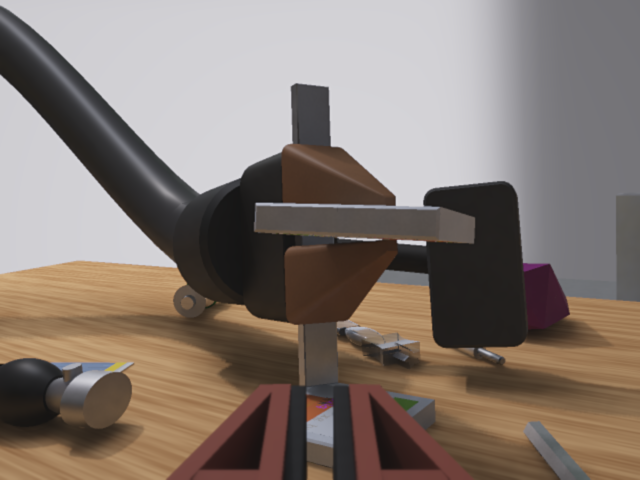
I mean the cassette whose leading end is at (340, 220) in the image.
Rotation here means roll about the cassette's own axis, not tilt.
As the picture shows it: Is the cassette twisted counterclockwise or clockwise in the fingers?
clockwise

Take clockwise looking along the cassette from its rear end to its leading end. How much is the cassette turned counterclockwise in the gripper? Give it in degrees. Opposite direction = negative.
5

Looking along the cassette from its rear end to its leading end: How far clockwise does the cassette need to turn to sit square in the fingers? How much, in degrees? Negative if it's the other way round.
5
